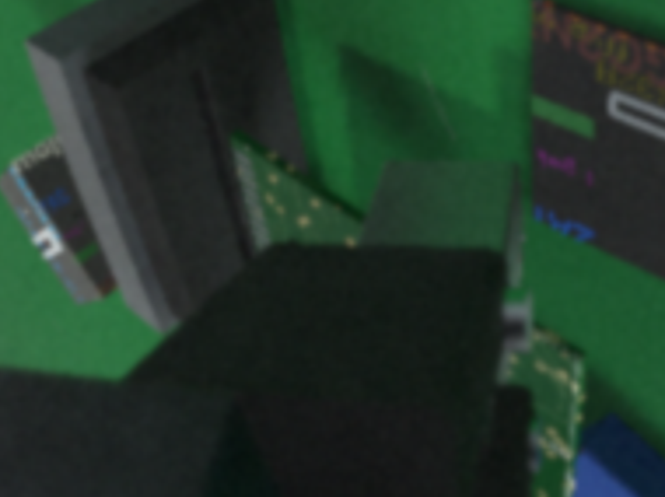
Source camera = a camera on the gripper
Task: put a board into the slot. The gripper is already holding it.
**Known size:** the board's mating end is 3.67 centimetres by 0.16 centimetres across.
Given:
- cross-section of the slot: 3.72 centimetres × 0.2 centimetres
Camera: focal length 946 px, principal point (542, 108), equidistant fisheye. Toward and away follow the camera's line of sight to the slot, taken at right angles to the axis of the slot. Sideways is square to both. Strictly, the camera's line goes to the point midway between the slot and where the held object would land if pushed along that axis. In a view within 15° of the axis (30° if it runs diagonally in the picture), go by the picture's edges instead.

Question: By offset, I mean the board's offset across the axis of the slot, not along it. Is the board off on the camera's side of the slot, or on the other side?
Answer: the camera's side
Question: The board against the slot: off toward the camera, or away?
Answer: toward the camera
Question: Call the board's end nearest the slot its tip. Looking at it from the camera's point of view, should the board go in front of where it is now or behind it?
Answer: behind
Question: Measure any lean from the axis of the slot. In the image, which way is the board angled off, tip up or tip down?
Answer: Tip up
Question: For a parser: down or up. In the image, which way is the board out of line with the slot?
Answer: down
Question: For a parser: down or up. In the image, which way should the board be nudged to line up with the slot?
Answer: up
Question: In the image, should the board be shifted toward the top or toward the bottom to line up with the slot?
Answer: Toward the top
